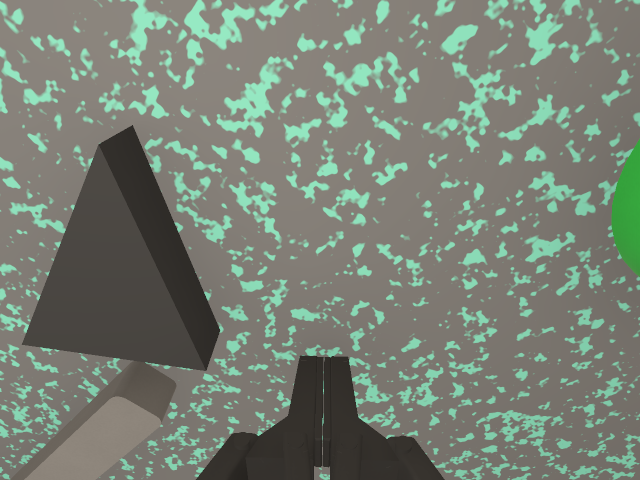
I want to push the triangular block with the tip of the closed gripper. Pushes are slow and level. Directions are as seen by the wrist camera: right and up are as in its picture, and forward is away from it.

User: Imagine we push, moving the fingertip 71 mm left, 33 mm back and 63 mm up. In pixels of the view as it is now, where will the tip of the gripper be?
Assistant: [77, 185]

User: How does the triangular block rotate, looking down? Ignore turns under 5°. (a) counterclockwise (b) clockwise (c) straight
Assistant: a
